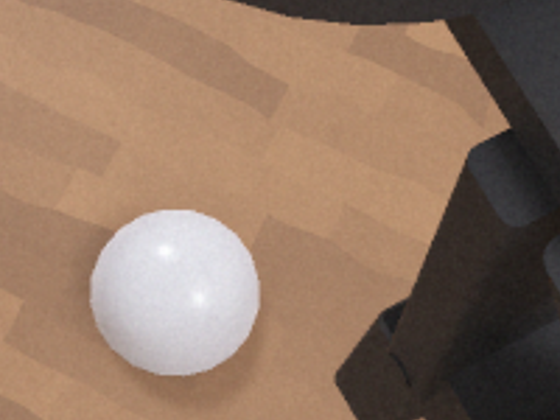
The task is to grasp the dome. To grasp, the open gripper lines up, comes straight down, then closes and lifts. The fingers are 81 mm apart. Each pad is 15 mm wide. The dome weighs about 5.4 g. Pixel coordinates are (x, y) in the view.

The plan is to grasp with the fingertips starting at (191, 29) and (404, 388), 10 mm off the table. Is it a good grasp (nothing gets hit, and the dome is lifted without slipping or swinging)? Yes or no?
No
